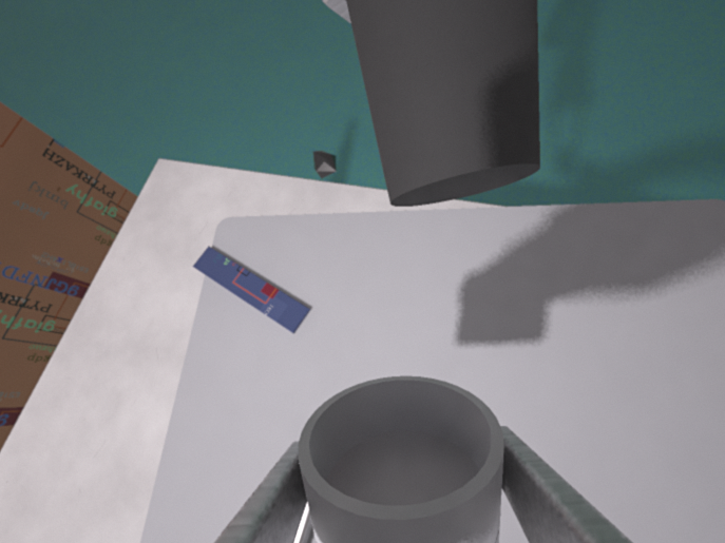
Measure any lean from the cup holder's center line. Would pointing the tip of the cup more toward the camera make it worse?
Yes
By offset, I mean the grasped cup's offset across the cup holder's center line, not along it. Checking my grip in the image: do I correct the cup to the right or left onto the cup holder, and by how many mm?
Left, 17.3 mm
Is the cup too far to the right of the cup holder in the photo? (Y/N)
Y
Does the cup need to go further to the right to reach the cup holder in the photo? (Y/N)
N
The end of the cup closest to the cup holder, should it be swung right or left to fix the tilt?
It should be swung left.
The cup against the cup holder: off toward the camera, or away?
away
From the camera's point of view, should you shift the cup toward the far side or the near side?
The near side
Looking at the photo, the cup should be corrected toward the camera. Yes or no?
Yes
